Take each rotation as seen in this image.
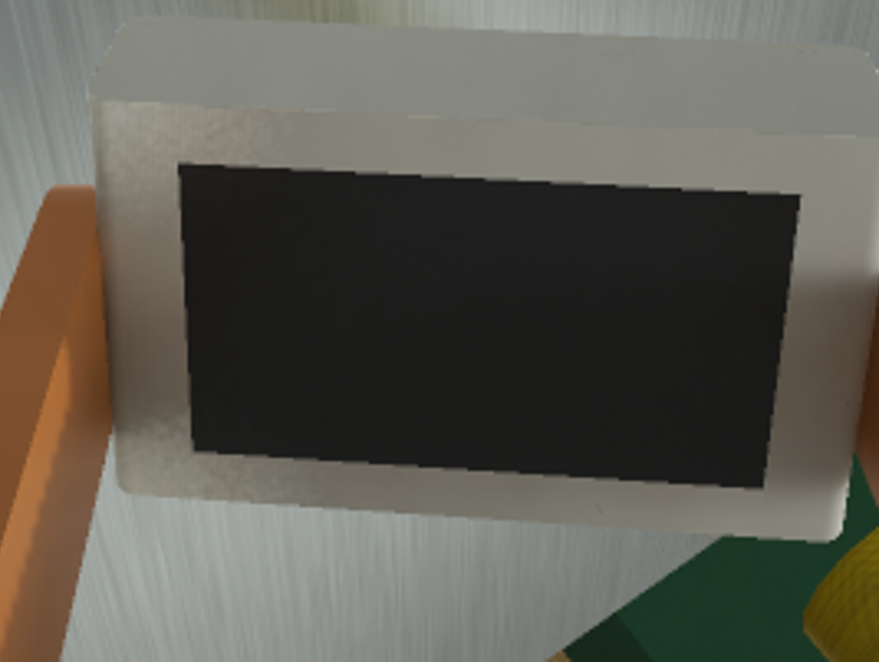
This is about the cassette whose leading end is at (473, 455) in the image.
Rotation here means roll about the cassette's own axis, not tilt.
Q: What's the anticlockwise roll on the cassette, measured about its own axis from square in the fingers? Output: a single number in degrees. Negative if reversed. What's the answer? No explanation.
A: -5
